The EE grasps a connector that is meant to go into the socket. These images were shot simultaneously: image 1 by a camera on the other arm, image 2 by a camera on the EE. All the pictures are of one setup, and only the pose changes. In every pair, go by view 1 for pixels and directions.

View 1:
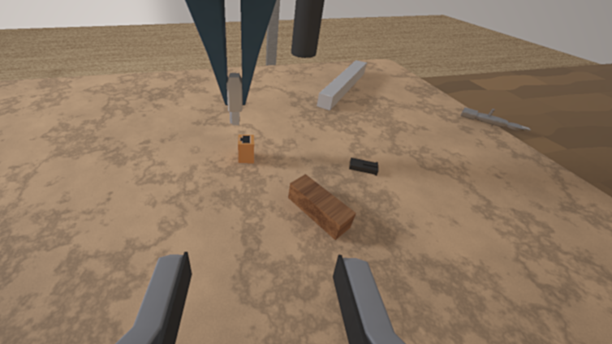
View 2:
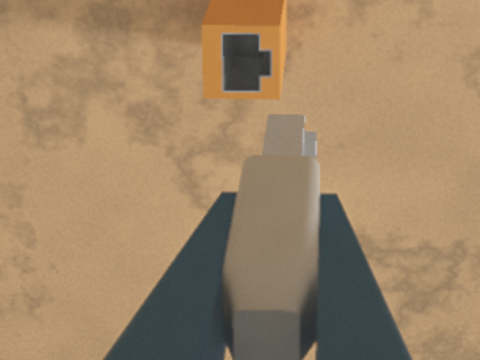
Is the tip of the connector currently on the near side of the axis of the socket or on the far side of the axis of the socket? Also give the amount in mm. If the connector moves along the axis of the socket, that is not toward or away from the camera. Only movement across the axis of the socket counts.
Far side, 9.6 mm
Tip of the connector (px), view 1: (236, 122)
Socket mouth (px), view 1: (246, 139)
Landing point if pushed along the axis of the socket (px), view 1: (236, 133)
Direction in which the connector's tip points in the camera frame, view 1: [-0.01, 0.78, 0.62]
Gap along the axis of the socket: 13.1 mm

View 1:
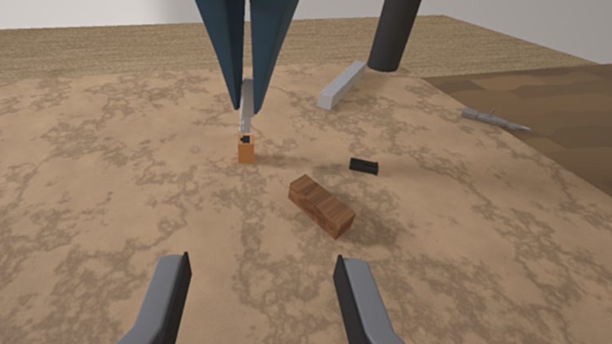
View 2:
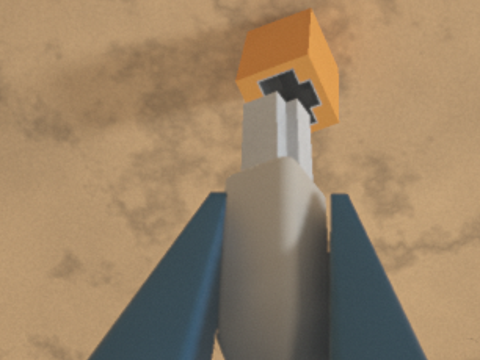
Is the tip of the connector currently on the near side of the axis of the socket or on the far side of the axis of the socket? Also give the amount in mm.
Near side, 4.0 mm
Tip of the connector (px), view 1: (246, 131)
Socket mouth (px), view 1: (246, 139)
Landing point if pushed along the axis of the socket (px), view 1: (246, 141)
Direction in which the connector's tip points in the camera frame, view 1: [-0.08, 0.94, 0.32]
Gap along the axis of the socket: 11.8 mm

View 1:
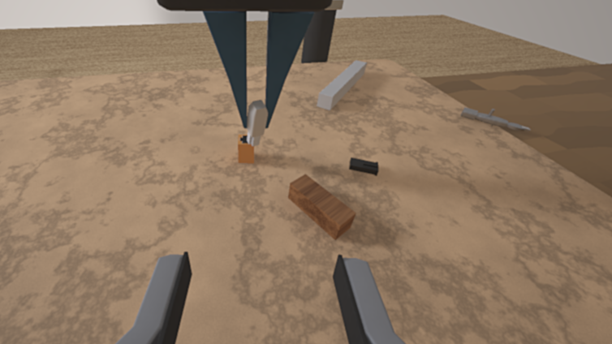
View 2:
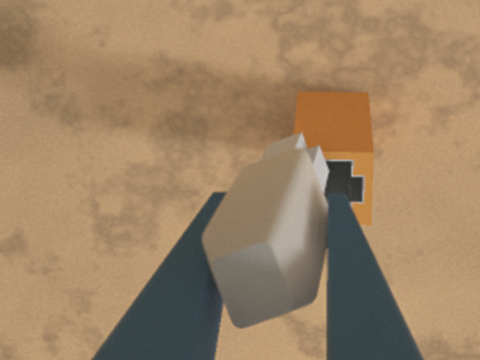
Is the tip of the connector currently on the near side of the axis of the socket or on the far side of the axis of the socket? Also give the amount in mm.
Near side, 6.1 mm
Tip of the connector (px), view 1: (253, 141)
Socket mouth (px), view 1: (246, 139)
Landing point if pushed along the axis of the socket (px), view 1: (253, 143)
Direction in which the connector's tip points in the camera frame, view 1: [-0.10, 0.59, 0.80]
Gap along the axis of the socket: 2.7 mm

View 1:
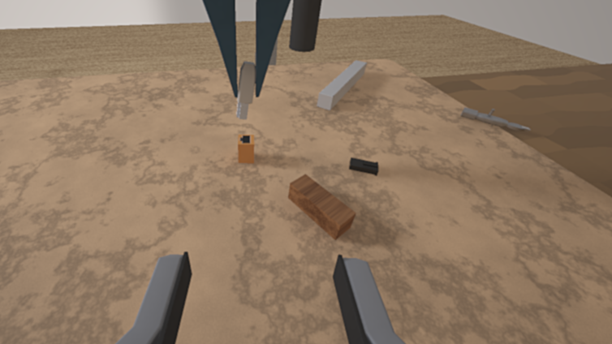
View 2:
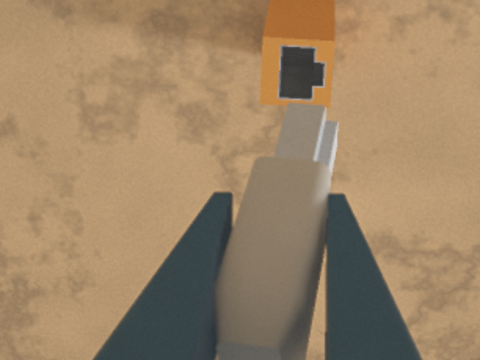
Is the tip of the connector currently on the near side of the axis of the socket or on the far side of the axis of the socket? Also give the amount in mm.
Near side, 2.2 mm
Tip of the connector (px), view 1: (242, 117)
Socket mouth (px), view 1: (246, 139)
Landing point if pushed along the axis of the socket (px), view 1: (243, 140)
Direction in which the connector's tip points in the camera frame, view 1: [-0.13, 0.88, 0.46]
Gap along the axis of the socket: 25.9 mm
